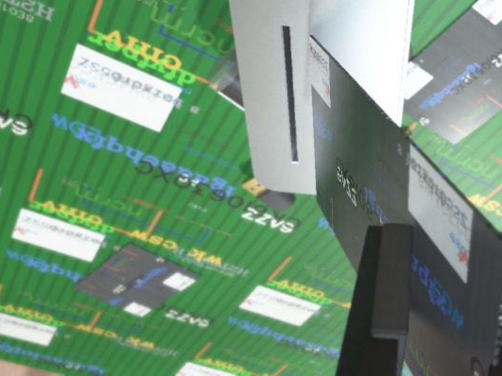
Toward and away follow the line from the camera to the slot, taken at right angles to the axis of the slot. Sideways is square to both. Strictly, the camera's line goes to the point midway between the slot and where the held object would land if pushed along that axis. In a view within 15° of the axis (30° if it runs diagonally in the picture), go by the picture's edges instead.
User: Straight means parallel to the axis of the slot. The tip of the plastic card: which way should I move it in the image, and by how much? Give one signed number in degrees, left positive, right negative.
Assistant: -25°
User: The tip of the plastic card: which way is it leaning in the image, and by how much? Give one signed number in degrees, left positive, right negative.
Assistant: 25°
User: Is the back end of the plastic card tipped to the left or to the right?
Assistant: right
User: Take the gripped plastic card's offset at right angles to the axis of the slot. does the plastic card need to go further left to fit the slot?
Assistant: yes
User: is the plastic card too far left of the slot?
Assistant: no
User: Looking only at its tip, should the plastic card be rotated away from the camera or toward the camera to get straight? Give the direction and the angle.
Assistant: Toward the camera, 24°
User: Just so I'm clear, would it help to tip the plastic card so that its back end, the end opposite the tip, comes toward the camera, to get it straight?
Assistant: No
